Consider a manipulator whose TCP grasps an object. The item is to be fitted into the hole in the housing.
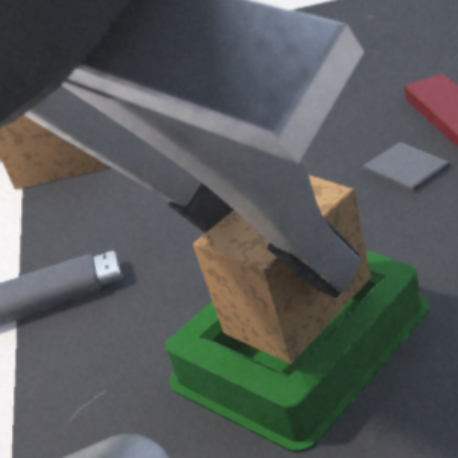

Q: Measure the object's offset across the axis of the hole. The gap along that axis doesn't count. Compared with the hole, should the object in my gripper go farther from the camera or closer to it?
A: It should go farther from the camera.
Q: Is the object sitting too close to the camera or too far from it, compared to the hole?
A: Too close
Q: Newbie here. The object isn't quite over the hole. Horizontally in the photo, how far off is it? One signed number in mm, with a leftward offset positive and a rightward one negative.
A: -1.0 mm
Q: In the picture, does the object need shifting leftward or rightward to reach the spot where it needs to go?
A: It needs shifting leftward.
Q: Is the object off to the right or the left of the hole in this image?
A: The right
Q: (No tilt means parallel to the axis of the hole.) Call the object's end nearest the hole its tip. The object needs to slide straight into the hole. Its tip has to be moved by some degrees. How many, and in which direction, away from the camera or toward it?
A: 1.6 degrees, toward the camera.
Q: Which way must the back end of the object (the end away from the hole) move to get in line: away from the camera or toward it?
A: Away from the camera
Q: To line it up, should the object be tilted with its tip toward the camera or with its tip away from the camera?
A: Tilt it 1.6° with its tip toward the camera.
